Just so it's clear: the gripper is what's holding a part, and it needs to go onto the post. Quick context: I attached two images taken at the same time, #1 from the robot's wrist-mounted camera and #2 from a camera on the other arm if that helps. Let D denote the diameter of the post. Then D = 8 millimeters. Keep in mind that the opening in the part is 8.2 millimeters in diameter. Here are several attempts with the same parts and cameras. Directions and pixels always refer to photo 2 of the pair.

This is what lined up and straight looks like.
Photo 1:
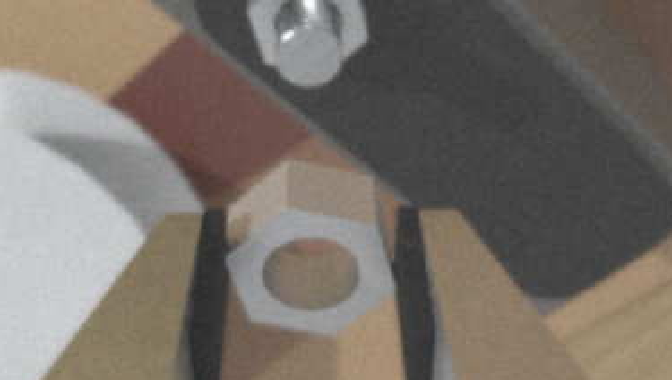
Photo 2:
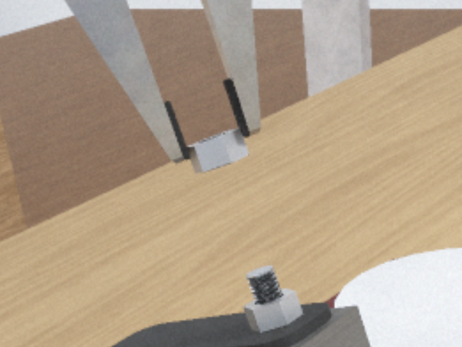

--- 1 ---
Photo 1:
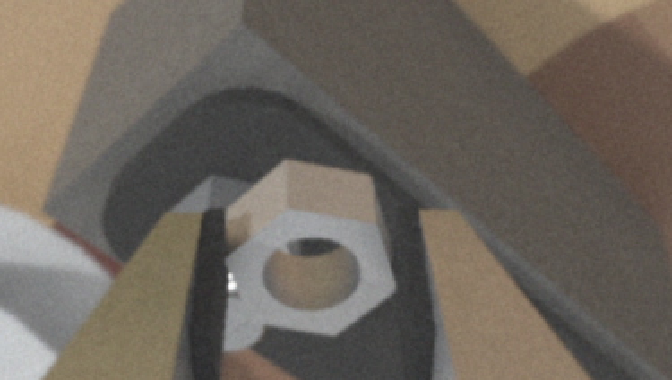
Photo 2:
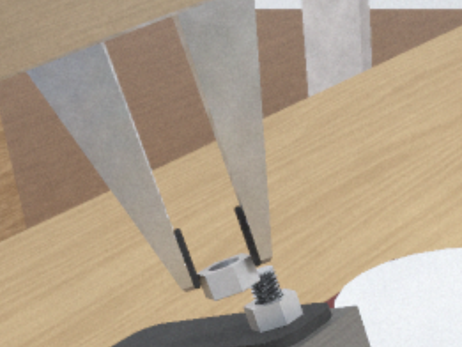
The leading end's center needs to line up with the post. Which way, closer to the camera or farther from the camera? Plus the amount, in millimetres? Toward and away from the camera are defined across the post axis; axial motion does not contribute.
farther, 13.2 mm
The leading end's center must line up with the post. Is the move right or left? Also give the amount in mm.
right, 7.8 mm
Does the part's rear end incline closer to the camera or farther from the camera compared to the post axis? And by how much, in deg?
0°
